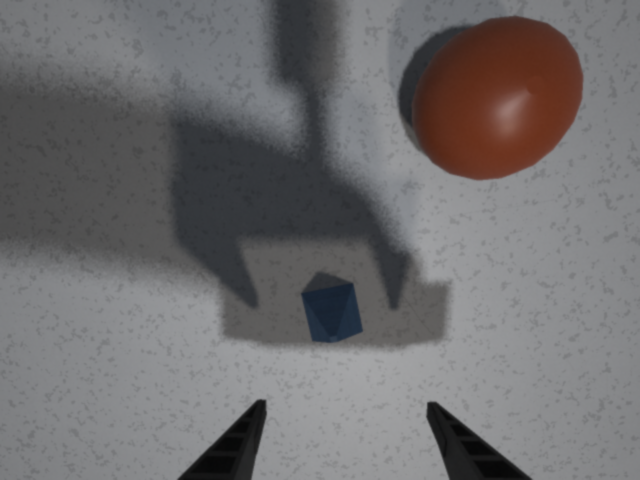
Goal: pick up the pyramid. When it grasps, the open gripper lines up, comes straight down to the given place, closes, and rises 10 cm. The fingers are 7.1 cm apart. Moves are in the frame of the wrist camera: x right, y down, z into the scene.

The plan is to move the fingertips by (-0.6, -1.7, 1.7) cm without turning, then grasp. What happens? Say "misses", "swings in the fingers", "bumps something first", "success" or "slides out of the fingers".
misses

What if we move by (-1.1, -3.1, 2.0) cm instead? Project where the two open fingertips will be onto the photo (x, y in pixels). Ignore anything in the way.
(252, 325) and (392, 326)

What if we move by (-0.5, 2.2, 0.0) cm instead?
(254, 457) and (414, 459)

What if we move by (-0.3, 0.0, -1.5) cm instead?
(253, 426) and (432, 429)

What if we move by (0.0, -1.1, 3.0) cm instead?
(275, 357) and (408, 359)

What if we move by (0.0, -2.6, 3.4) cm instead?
(277, 328) and (405, 329)
